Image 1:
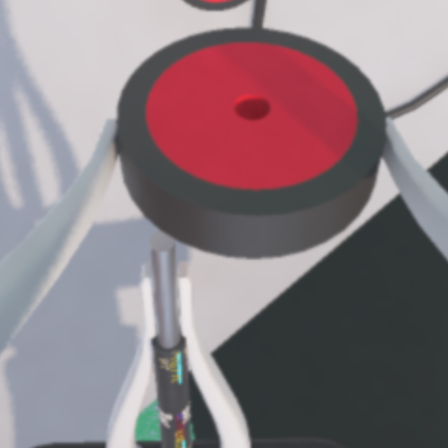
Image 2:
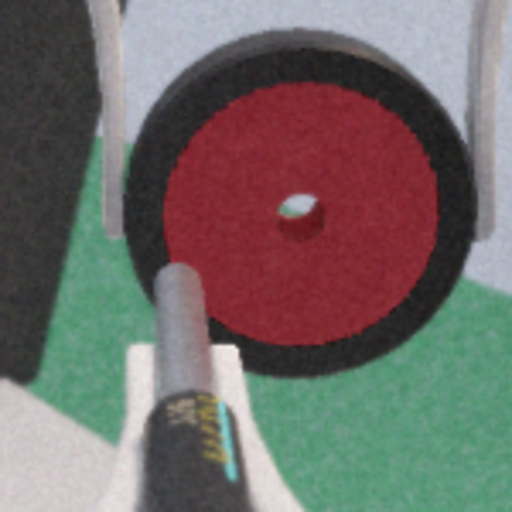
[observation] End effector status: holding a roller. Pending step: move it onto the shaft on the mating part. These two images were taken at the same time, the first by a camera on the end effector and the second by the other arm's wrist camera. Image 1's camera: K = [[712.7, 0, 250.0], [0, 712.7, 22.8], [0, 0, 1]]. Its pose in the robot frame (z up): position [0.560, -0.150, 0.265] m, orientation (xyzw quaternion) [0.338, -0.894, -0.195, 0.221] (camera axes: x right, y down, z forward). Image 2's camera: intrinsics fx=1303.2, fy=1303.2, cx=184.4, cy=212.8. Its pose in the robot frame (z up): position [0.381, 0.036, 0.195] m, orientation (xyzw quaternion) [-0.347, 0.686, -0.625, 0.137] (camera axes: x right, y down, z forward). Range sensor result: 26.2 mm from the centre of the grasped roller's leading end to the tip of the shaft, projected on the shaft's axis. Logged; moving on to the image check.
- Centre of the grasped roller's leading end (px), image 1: (249, 152)
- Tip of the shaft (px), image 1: (162, 241)
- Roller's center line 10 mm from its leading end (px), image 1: (251, 113)
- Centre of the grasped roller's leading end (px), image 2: (301, 218)
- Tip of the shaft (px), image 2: (177, 285)
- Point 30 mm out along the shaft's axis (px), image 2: (170, 209)
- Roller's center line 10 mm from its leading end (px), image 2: (294, 197)
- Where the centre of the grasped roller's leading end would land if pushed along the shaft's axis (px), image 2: (329, 286)
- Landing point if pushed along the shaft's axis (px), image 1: (245, 240)
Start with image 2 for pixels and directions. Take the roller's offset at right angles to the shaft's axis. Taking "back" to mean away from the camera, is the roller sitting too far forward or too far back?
too far back
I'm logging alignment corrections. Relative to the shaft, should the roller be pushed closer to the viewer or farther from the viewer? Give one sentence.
It should be pushed closer to the viewer.
